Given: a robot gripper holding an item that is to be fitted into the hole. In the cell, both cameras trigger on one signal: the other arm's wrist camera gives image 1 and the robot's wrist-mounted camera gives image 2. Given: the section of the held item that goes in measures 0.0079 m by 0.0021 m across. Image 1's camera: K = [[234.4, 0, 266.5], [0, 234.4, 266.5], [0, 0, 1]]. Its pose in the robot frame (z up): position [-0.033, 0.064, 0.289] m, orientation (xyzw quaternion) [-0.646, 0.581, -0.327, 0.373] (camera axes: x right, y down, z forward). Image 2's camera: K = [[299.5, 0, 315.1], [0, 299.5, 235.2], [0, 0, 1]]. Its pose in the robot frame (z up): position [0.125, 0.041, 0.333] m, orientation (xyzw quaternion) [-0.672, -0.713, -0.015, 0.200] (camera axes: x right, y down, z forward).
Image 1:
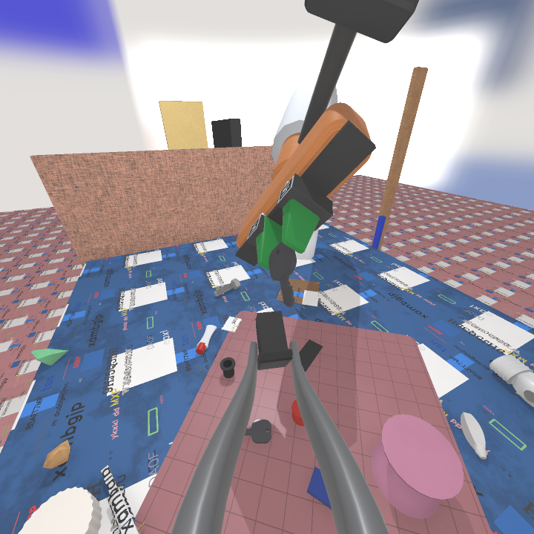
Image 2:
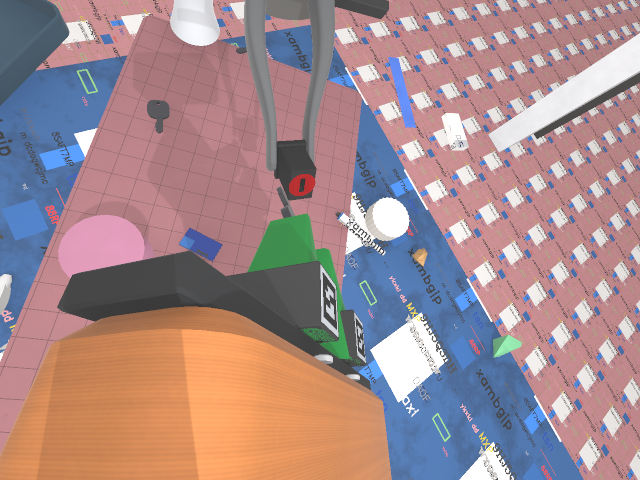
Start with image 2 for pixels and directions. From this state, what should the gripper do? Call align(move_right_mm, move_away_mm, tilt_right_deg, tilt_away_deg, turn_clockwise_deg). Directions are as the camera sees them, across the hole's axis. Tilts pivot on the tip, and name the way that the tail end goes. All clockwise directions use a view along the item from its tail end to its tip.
align(10.5, 8.2, 0, 0, 28)
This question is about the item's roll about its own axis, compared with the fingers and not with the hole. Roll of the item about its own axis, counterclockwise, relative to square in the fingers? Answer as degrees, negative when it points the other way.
0
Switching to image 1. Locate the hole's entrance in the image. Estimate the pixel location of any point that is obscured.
[267, 318]
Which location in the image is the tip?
[290, 306]
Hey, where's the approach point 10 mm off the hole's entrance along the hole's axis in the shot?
[265, 301]
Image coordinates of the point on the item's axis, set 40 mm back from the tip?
[278, 247]
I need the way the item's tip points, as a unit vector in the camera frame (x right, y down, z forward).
[0.13, 0.85, -0.51]
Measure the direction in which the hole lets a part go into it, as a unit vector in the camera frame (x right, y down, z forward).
[0.13, 0.85, -0.52]
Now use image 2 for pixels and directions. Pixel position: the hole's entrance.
[302, 185]
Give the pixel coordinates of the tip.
[279, 188]
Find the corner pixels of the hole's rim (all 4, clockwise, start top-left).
[300, 178], [305, 178], [303, 191], [298, 192]
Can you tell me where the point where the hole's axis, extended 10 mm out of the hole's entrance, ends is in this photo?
[308, 198]
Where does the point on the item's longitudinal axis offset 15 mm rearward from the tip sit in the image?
[288, 210]
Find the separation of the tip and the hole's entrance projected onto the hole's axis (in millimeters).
4.3 mm
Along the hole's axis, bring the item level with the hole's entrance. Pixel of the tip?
[277, 182]
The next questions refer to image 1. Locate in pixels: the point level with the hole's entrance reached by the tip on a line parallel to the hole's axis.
[292, 313]
